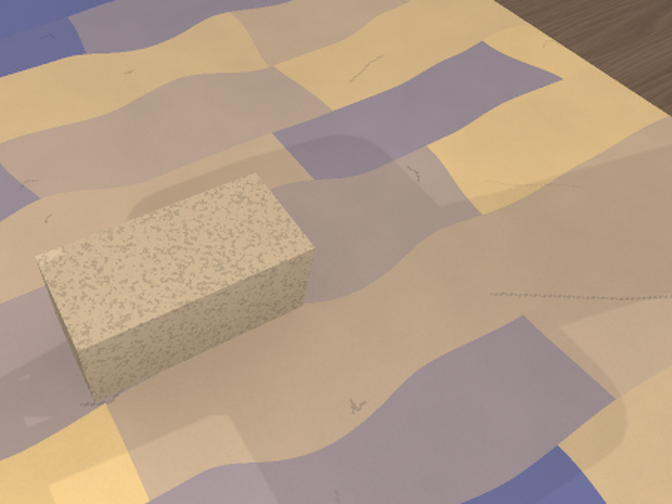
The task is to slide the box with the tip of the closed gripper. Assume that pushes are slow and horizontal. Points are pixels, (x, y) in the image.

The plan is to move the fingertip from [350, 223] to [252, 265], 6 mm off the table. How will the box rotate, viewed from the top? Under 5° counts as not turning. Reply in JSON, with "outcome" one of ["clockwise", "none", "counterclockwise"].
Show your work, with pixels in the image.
In the image, it goes mostly left.
The center of mass is at [178, 282]. Projected to the push's height, it's at [179, 297].
The push's line passes through the center of mass.
Pushing left, through the center of mass, slides it with almost no turn.
Answer: {"outcome": "none"}
